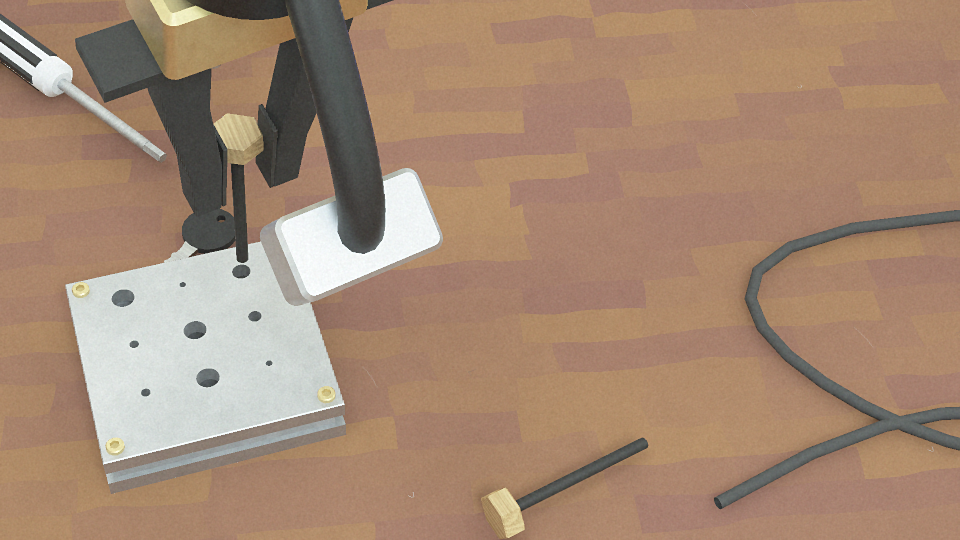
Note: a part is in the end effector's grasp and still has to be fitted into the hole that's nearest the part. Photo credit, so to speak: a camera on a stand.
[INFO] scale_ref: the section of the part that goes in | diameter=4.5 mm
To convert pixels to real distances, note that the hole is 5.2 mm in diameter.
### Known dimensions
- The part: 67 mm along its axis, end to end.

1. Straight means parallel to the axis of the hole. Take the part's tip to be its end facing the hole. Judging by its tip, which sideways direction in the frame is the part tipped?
Left

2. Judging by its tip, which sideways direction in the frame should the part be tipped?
Right

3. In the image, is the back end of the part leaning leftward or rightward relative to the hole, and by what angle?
Rightward, 2°

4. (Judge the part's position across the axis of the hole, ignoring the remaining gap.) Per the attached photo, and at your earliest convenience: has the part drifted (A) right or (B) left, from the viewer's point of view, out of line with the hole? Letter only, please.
B

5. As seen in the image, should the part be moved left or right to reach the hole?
Right

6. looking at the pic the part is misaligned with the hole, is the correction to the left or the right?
to the right

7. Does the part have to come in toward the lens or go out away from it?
in

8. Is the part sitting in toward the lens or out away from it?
out
